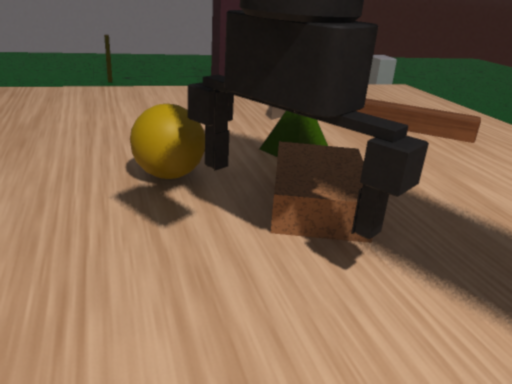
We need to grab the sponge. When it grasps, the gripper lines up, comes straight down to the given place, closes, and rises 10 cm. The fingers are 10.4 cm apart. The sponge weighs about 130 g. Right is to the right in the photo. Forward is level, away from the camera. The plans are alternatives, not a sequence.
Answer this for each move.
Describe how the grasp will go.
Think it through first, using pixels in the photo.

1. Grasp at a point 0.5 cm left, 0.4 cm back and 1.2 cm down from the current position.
Open fingertips: (213, 187) and (346, 252)
Their height above the table: 1.5 cm
Way in: clear.
The fingers overlap it by 1.2 cm from their tips.
They only catch its edge, so the first finger pushes it aside.
Answer: A finger catches its edge, and pushes it aside.

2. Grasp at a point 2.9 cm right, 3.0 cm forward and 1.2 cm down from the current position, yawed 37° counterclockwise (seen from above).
Open fingertips: (244, 186) and (399, 202)
Their height above the table: 1.5 cm
Way in: clear.
The fingers overlap it by 1.2 cm from their tips.
Width at the pads: 6.2 cm
Once gripped, the pads press on it head-on.
Weight: about 130 g
Center of mass: (319, 186), 1.6 cm horizontally from the middle of where it's gripped
The pads can hold that.
Answer: It's held firmly, and lifts cleanly.

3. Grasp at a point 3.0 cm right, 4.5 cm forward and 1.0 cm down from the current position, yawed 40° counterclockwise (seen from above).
Open fingertips: (245, 176) and (394, 188)
Their height above the table: 1.7 cm
Way in: clear.
The fingers overlap it by 1.0 cm from their tips.
Width at the pads: 6.2 cm
Once gripped, the pads press on it head-on.
Weight: about 130 g
Center of mass: (319, 186), 0.1 cm horizontally from the middle of where it's gripped
The pads can hold that.
Answer: It's held firmly, and lifts cleanly.

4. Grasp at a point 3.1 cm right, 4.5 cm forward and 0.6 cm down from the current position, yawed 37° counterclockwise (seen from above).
Open fingertips: (247, 170) and (396, 185)
Their height above the table: 2.0 cm
Way in: clear.
The fingers overlap it by 0.7 cm from their tips.
Width at the pads: 6.2 cm
Once gripped, the pads press on it head-on.
Weight: about 130 g
Center of mass: (319, 186), 0.1 cm horizontally from the middle of where it's gripped
The pads can hold that.
Answer: It's held firmly, and lifts cleanly.

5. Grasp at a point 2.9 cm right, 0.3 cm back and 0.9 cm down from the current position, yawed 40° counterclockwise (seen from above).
Open fingertips: (242, 206) and (415, 221)
Their height above the table: 1.8 cm
Way in: clear.
The fingers overlap it by 0.9 cm from their tips.
Width at the pads: 6.2 cm
Once gripped, the pads press on it head-on.
Weight: about 130 g
Center of mass: (319, 186), 4.7 cm horizontally from the middle of where it's gripped
The pads can hold that.
Answer: It's held firmly, and lifts cleanly.
